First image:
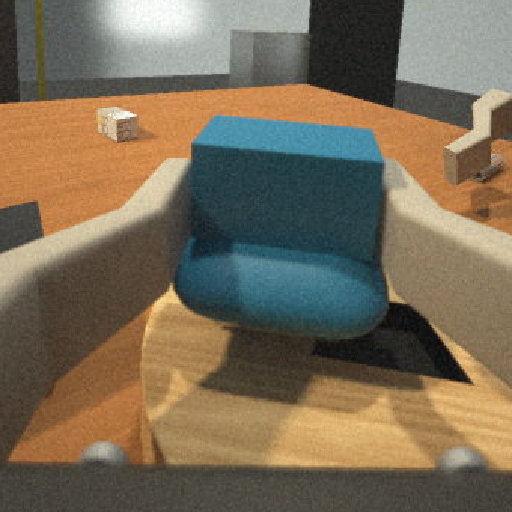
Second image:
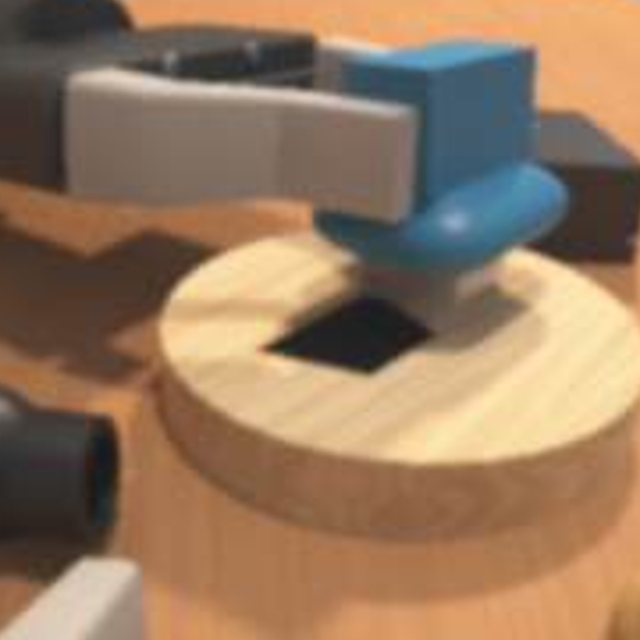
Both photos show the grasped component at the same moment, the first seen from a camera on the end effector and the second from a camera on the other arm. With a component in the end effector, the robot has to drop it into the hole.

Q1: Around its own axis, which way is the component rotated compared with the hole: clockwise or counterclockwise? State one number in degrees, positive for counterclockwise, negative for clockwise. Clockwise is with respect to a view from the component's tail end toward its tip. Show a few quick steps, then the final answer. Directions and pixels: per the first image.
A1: Across its tip, its midline runs from [225, 296] to [333, 312]
Matched to the hole, that would run from [225, 294] to [333, 313]
So it's rolled about 2° counterclockwise
Answer: 2
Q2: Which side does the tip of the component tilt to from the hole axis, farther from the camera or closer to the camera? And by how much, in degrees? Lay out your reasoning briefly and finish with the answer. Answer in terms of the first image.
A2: If it were straight, the component would be seen about 49° from end-on
It's seen about 45° from end-on
Its tail end leans 49 - 45 = 4° closer to the camera, so its tip points farther from the camera
Answer: farther, 4°
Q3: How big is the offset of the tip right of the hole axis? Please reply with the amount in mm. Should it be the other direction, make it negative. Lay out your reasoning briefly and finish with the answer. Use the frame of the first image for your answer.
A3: Tip at [278, 304], hole at [382, 330]
Gap along the axis ≈ 2.5 mm
Pushed straight in, it lands at [278, 311]
Its miss has a component of 107.1 px left
Scale that way ≈ 3.42 px/mm
Offset = 107.1 / 3.42 = 31.3 mm
Answer: -31.3
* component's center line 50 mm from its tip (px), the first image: [287, 154]
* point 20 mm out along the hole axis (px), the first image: [389, 268]
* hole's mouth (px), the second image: [360, 335]
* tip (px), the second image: [442, 282]
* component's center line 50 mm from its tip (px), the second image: [446, 76]
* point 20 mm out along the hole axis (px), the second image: [365, 251]
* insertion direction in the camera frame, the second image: [-0.08, 0.87, 0.49]
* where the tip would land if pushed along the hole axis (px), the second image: [441, 291]
